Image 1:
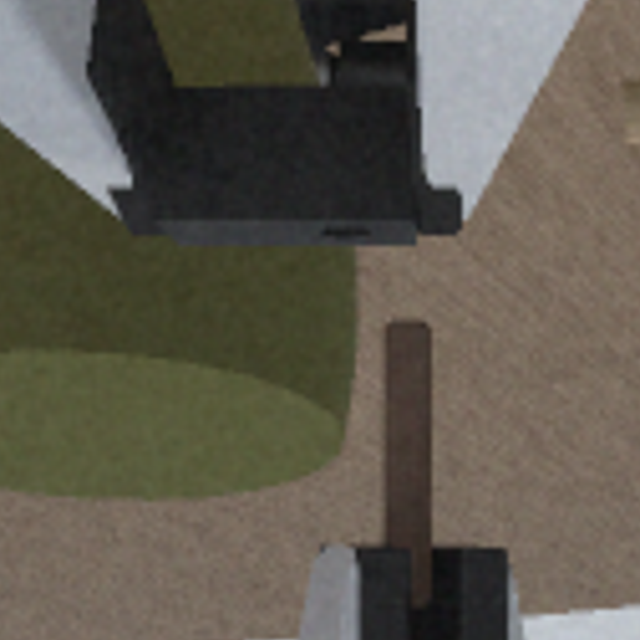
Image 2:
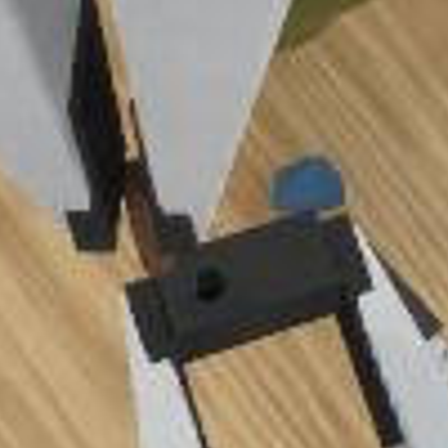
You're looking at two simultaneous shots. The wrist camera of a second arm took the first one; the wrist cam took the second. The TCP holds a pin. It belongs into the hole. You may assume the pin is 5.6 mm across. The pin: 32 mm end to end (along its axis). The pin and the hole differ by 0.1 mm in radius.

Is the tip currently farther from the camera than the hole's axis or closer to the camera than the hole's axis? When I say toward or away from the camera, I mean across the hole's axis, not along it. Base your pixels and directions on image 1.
farther

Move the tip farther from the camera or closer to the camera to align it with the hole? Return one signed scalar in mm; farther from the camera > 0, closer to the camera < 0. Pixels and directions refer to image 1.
-2.3

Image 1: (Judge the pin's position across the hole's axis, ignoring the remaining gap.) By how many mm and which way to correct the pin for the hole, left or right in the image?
7.5 mm left

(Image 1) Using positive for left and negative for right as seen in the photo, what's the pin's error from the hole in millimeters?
-7.5 mm

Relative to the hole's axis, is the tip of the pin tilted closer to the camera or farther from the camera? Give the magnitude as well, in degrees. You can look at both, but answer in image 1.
0°

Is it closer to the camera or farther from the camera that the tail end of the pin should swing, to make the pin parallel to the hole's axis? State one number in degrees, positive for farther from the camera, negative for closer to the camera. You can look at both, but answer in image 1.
0

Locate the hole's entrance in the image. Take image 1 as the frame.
[345, 232]

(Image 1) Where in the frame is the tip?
[408, 321]

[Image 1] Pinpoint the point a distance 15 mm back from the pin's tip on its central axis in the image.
[408, 452]

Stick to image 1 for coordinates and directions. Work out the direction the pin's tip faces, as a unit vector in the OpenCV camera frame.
[0.00, -0.96, 0.27]

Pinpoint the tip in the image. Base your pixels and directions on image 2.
[157, 261]

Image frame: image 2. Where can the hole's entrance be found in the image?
[209, 285]

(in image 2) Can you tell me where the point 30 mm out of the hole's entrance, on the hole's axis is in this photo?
[200, 209]

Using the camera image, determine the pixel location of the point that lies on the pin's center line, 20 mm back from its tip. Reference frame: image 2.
[145, 208]

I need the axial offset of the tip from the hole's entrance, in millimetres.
10.1

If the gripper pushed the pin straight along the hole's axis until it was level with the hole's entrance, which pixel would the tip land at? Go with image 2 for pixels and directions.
[162, 284]

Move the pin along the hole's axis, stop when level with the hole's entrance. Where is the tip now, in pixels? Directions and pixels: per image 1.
[408, 237]
